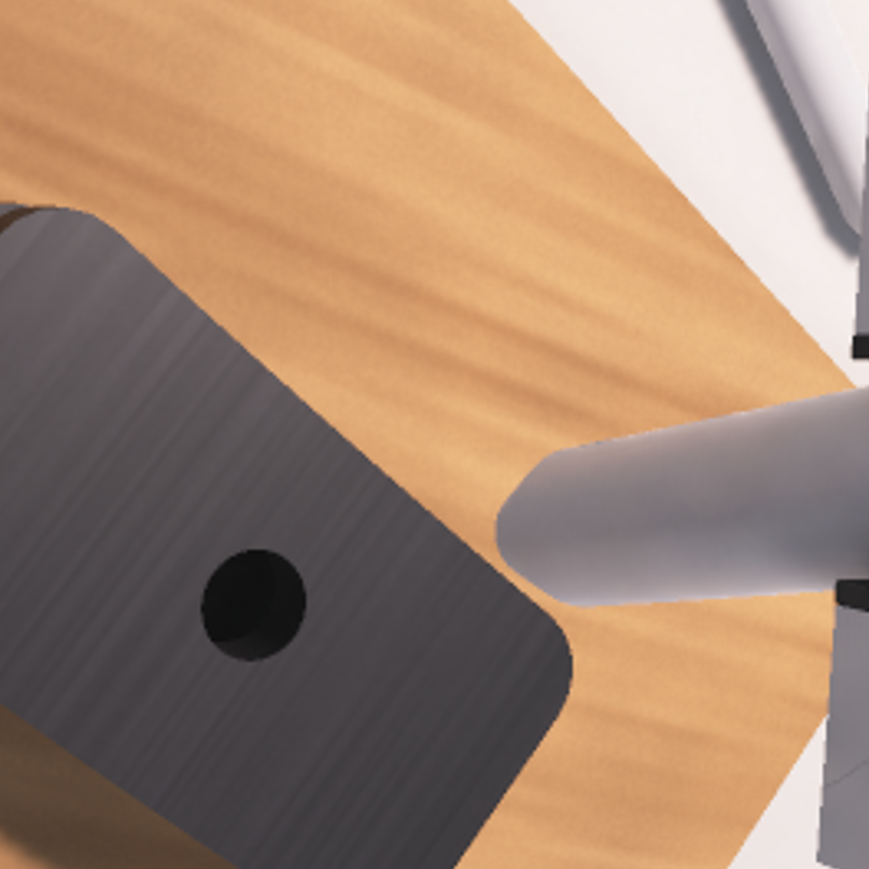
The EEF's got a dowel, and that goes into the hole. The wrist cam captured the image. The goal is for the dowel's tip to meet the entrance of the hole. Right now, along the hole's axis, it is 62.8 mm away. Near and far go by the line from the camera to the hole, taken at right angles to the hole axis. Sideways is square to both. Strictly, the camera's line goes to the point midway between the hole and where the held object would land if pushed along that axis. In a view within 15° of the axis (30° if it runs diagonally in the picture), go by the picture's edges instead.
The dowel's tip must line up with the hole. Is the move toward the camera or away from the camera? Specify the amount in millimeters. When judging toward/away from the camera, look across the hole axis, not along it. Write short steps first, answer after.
Leading end at [535, 532], hole at [254, 605]
Gap along the axis ≈ 62.8 mm
Pushed straight in, it lands at [182, 409]
Its miss has a component of 147.0 px toward the camera
Scale that way ≈ 9.81 px/mm
Offset = 147.0 / 9.81 = 15.0 mm
=> away, 15.0 mm
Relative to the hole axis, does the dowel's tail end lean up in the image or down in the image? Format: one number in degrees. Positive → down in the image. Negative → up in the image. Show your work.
Leading end at [535, 532]
30 mm back along its center line: [845, 491]
If it were straight, that would be at [860, 638]
The difference has a component of 126.6 px up in the image
At about 20.62 px/mm, that's 126.6 / 20.62 = 6.1 mm
Its tail end leans asin(6.1 / 30) = 12° that way, so its leading end points down in the image
=> -12
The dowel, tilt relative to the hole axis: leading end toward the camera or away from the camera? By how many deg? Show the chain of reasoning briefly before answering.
Leading end at [535, 532]
30 mm back along its center line: [845, 491]
If it were straight, that would be at [860, 638]
The difference has a component of 57.9 px toward the camera
At about 15.35 px/mm, that's 57.9 / 15.35 = 3.8 mm
Its tail end leans asin(3.8 / 30) = 7° that way, so its leading end points away from the camera
=> away, 7°
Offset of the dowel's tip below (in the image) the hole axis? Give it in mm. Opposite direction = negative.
-13.7
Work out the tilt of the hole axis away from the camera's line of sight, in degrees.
26°
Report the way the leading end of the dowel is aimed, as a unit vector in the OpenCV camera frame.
[-0.59, 0.17, 0.79]
